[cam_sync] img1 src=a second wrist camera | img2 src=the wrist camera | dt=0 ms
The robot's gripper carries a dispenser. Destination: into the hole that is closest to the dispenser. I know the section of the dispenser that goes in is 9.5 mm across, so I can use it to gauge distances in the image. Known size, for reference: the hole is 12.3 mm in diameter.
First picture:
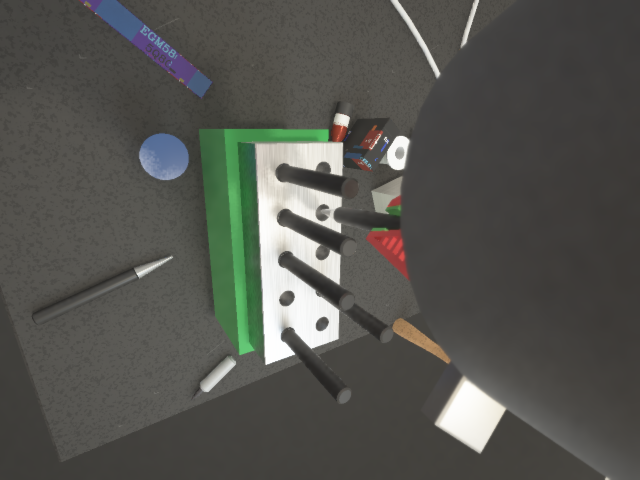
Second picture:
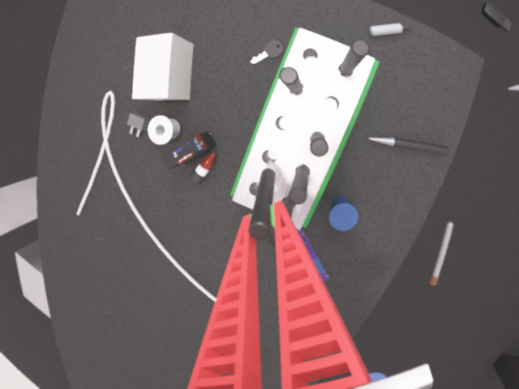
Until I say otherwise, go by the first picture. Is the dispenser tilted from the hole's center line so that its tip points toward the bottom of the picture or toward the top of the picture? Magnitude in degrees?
Down, 3°
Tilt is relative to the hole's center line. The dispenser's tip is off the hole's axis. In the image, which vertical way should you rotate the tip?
Up
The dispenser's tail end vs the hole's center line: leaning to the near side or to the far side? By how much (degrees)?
Near side, 11°
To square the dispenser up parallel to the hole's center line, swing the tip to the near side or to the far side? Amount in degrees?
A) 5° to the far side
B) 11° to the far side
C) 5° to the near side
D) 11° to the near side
D
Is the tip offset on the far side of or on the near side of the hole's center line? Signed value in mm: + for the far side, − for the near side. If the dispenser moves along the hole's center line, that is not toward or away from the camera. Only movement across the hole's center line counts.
-3.1
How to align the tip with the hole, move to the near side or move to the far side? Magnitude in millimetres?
Far side, 3.1 mm
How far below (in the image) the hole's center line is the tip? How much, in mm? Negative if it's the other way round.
-0.8
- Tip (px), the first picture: (321, 211)
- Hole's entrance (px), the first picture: (323, 212)
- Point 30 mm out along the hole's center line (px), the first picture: (348, 222)
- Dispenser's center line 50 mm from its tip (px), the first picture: (356, 218)
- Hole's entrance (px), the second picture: (269, 156)
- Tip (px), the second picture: (270, 160)
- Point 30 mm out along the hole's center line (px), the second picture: (262, 163)
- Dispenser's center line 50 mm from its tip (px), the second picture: (266, 186)
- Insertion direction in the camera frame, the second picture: [0.19, -0.27, 0.94]
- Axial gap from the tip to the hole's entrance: 2.4 mm
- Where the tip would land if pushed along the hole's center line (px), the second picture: (271, 160)
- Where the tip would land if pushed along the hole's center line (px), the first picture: (319, 210)
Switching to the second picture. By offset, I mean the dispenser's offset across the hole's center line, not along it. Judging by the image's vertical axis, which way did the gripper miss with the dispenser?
Down
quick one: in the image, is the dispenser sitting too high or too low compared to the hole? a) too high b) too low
b
